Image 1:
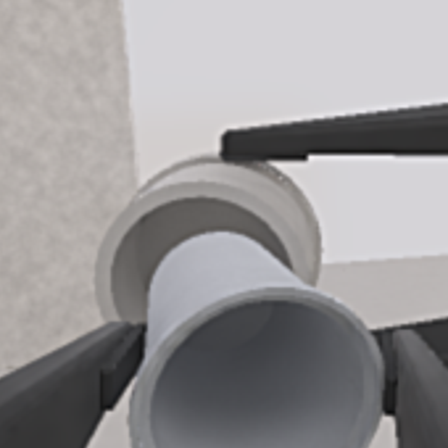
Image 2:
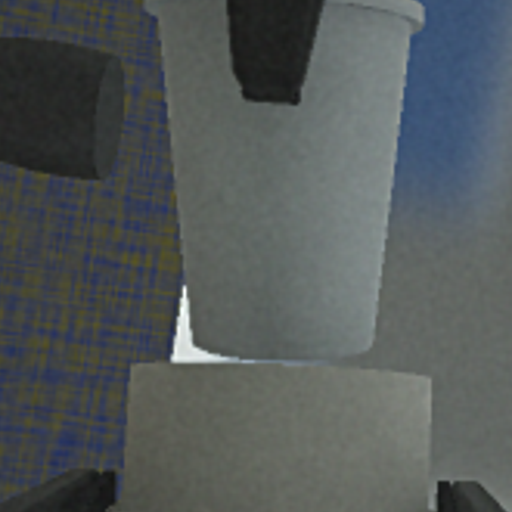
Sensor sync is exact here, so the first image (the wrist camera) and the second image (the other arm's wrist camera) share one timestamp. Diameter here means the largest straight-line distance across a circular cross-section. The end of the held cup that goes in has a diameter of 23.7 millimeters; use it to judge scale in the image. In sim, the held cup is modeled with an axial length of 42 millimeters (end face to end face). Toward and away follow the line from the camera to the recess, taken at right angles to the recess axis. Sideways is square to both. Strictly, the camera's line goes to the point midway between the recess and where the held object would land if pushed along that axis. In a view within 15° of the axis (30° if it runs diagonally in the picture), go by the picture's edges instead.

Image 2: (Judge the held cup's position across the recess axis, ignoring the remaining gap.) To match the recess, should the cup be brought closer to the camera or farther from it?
Farther
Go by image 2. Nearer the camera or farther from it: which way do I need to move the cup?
Farther from it.
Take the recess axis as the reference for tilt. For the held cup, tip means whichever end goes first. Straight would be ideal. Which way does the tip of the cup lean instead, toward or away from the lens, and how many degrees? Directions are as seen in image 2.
Away from the lens, 18.0°
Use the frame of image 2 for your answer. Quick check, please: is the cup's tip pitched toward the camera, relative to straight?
No
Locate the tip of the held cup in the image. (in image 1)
(217, 294)
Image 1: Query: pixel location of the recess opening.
(203, 285)
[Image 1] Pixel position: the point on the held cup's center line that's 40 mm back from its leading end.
(262, 400)
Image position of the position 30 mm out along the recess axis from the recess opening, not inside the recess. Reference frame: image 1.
(164, 354)
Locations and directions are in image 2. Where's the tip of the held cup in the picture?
(283, 340)
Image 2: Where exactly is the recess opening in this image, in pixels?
(284, 374)
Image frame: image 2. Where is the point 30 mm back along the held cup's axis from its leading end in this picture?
(286, 107)
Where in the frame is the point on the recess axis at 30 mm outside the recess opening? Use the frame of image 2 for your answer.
(296, 160)
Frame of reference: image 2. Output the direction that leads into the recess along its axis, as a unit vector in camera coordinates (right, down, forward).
[-0.04, 0.99, -0.11]
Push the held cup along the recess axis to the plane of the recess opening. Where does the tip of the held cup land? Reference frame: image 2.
(281, 372)
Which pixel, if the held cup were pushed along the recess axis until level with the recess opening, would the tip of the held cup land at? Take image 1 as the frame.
(220, 286)
